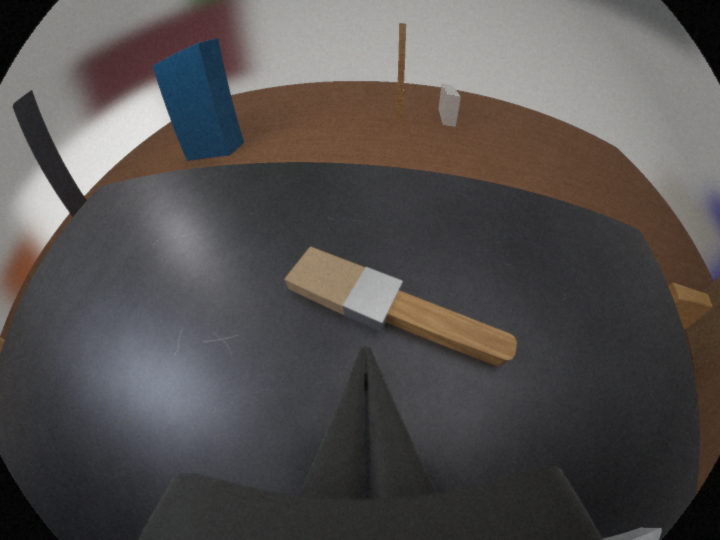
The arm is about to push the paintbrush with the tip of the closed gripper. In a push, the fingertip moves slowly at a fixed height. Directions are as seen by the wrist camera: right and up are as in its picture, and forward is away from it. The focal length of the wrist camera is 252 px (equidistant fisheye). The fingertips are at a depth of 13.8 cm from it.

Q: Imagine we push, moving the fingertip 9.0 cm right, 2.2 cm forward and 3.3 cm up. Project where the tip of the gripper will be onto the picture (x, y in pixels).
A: (492, 292)

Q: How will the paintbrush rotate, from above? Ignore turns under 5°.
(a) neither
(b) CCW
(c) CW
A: b

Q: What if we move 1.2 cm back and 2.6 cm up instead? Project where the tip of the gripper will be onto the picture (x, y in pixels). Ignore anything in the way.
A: (366, 315)

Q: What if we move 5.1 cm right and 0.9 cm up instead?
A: (451, 336)
